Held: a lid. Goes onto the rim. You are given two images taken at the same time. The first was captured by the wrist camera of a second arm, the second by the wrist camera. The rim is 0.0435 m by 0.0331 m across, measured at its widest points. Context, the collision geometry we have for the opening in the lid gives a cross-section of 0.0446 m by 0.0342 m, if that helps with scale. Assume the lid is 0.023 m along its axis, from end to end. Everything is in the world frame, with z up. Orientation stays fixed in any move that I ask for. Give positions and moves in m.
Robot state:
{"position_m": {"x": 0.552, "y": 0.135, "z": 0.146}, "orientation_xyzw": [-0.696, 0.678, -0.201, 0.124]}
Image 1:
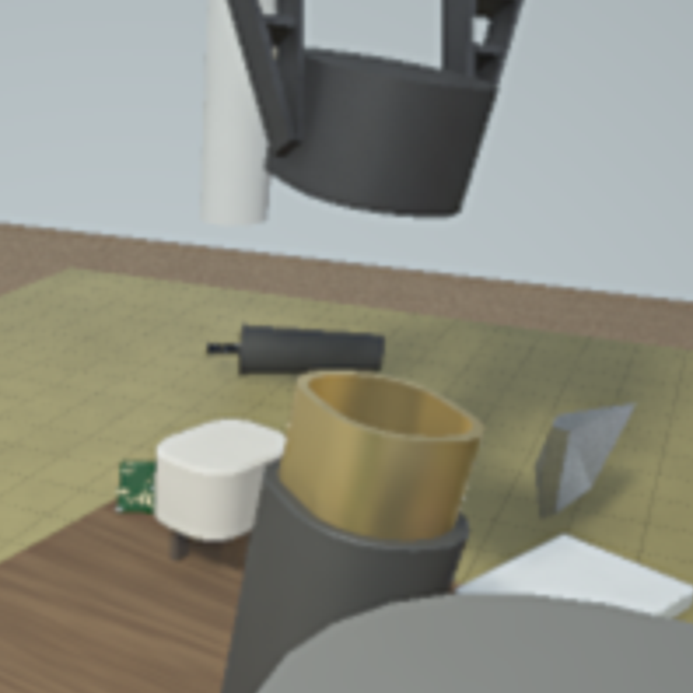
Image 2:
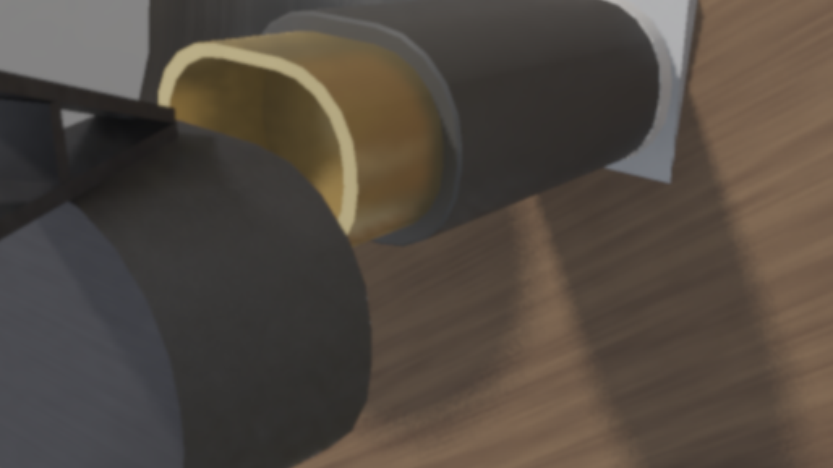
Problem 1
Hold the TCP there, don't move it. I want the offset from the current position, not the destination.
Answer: {"x": 0.000, "y": 0.000, "z": 0.000}
